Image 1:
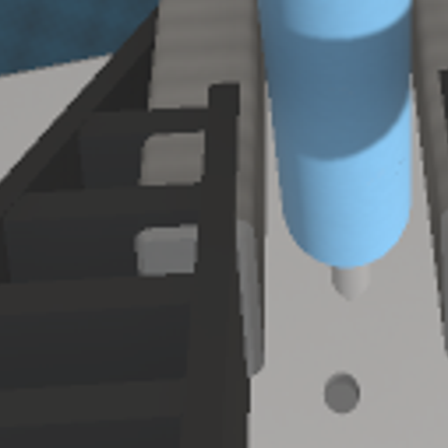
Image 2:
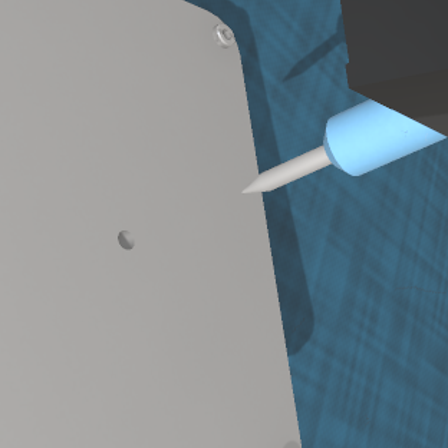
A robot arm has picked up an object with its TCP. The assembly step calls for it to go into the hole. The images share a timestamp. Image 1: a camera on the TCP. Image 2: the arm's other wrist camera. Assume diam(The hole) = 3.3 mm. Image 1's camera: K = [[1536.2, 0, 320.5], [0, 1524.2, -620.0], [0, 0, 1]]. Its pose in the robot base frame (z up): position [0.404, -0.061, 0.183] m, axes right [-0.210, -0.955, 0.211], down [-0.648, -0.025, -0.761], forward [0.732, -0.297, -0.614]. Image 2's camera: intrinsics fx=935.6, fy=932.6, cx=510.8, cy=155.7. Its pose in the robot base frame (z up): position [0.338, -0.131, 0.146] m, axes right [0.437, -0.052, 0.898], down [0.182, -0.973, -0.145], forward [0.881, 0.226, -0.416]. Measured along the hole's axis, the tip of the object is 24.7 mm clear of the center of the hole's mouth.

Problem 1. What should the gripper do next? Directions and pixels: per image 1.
Swing the object's rear end 3° right, pivoting on its tip. Then guide it straight in.
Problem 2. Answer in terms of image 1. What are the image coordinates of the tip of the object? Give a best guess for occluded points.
(351, 299)
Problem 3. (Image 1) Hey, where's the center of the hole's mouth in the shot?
(341, 392)
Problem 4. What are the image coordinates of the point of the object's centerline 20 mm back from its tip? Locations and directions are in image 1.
(345, 193)
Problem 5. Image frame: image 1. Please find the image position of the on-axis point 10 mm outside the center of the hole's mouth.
(344, 357)
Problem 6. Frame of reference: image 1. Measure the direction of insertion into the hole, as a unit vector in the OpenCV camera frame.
[-0.02, 0.75, 0.66]
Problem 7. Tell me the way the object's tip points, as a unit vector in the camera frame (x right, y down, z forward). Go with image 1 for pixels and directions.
[0.03, 0.77, 0.63]
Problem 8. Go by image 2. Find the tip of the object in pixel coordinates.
(242, 192)
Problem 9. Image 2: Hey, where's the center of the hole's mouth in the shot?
(126, 240)
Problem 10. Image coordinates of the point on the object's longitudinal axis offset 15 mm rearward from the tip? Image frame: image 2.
(323, 156)
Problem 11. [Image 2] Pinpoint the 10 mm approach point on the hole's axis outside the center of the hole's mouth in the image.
(171, 221)
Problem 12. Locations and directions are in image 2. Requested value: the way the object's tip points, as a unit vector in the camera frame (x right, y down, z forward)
[-0.88, 0.37, 0.31]
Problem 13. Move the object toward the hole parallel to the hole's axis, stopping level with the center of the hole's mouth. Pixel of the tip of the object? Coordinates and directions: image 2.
(126, 240)
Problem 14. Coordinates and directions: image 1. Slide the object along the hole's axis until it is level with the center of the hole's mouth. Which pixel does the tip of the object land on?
(343, 392)
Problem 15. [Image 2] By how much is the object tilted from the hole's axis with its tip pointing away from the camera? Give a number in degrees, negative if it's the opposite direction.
-3
